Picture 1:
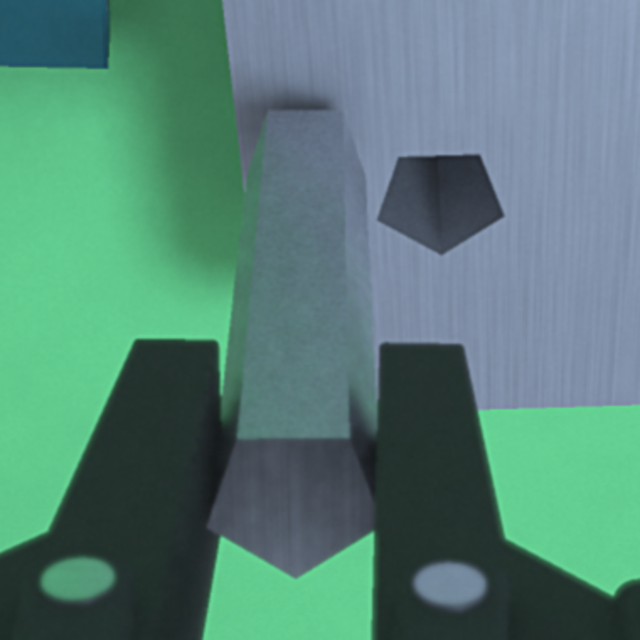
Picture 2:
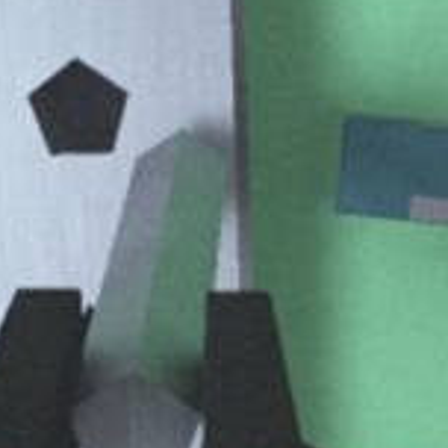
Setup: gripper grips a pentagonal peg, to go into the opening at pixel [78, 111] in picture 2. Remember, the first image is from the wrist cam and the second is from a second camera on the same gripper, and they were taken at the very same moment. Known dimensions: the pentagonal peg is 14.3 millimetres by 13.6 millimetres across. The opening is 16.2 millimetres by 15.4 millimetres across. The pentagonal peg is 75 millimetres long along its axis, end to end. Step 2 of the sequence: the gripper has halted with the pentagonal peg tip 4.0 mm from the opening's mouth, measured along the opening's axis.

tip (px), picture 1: (305, 158)
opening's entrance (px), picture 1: (440, 201)
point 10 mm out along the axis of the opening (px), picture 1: (442, 249)
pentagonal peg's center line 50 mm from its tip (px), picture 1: (299, 355)
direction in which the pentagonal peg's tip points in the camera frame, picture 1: [-0.05, -0.47, 0.88]
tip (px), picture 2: (181, 173)
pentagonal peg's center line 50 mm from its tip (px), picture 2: (155, 321)
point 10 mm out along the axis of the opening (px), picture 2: (71, 118)
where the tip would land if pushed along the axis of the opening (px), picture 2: (182, 169)
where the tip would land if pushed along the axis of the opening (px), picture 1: (307, 139)

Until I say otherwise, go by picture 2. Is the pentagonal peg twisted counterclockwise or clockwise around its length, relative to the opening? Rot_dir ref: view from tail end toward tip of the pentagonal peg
clockwise

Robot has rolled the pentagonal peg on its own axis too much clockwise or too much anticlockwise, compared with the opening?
clockwise

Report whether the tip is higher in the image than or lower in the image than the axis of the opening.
lower

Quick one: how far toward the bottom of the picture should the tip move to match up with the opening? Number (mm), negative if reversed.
-9

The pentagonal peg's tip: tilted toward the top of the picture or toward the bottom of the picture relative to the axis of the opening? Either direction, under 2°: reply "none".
up

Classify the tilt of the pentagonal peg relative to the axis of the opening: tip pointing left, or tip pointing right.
right

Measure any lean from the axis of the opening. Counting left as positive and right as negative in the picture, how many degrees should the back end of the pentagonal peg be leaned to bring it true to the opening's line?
-2°

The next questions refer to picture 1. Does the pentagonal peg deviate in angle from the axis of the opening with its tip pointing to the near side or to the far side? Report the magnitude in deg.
far side, 13°

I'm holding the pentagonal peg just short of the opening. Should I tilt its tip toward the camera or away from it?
Toward the camera.
